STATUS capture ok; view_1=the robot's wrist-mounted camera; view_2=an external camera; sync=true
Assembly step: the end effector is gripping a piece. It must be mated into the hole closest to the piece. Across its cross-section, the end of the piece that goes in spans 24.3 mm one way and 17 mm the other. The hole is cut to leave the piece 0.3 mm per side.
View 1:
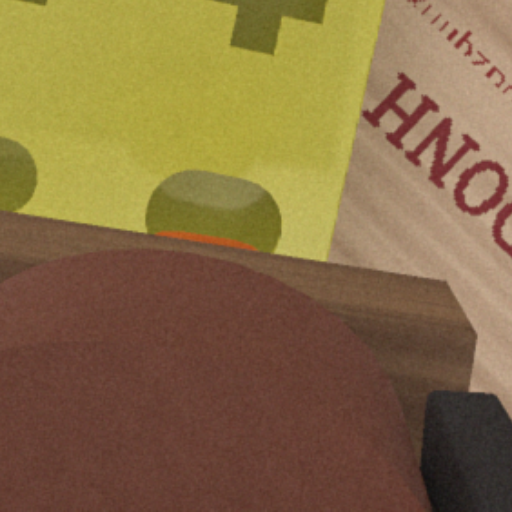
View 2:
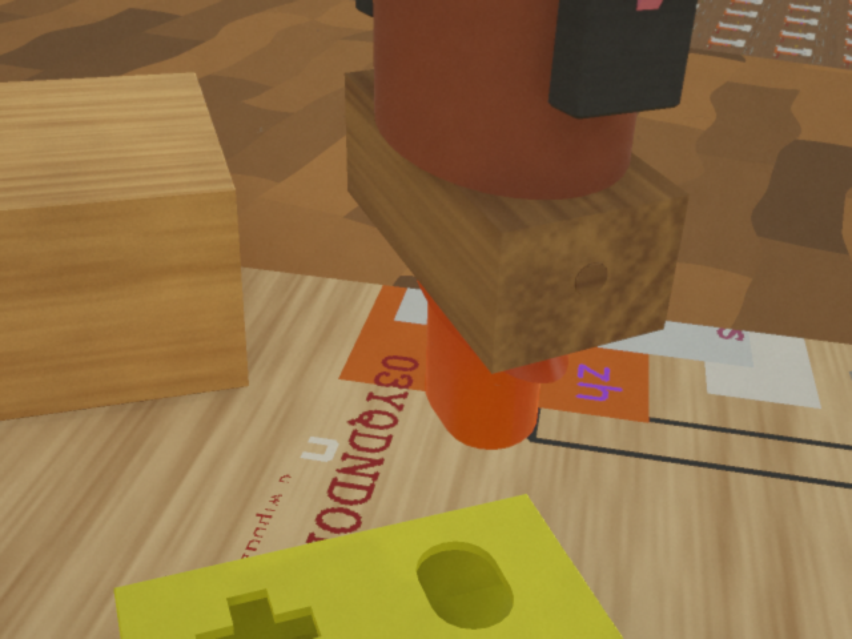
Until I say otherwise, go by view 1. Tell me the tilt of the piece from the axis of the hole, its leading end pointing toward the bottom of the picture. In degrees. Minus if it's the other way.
3
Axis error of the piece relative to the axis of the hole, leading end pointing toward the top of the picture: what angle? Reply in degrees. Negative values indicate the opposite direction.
-3
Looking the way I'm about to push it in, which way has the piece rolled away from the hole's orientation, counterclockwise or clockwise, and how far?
Counterclockwise, 3°.
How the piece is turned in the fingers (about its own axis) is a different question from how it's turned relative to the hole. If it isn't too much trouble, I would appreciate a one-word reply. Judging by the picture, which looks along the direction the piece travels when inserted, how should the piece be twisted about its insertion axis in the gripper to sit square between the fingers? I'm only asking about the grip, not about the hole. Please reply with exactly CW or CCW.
CCW
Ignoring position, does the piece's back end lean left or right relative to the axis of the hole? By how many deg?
2 degrees left
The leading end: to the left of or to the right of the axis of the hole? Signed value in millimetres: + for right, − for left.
-1.6
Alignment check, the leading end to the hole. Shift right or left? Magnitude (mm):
1.6 mm right
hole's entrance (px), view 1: (213, 222)
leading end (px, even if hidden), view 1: (198, 292)
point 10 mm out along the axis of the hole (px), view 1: (213, 235)
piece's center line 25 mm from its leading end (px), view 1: (185, 343)
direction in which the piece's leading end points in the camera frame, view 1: [-0.01, 0.02, 1.00]
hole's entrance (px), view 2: (464, 583)
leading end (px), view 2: (479, 408)
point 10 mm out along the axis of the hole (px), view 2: (467, 547)
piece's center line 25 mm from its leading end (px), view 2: (487, 293)
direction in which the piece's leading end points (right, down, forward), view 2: [-0.02, 0.82, 0.57]
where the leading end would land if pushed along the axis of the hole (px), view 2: (465, 589)
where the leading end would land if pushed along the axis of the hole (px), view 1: (204, 217)
